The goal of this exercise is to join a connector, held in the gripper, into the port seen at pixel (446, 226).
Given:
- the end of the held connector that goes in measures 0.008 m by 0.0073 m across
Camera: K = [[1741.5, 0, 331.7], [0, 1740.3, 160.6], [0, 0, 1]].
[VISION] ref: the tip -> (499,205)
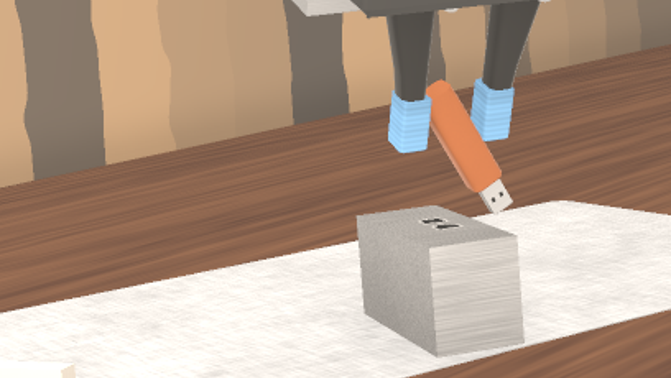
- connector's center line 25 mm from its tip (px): (468,152)
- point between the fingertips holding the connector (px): (448,139)
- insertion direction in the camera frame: [0.08, 0.99, 0.14]
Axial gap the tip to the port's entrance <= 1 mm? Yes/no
no
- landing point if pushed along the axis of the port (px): (501,232)
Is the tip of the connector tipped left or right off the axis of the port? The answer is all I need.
right
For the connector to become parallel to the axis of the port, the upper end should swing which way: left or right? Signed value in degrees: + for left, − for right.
-23
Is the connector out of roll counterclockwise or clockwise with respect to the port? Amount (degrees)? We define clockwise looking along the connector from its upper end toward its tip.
Can't tell exactly from this view: probably between 27° clockwise and 7° counterclockwise. A closer look or another angle would help.
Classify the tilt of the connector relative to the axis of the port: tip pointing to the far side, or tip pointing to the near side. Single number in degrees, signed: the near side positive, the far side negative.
-23
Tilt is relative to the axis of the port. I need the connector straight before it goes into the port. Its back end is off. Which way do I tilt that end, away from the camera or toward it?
Away from the camera.
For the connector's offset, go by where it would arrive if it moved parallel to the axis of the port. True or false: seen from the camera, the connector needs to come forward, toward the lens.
False
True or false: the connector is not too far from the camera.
True
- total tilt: 32°
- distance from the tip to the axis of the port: 27.8 mm
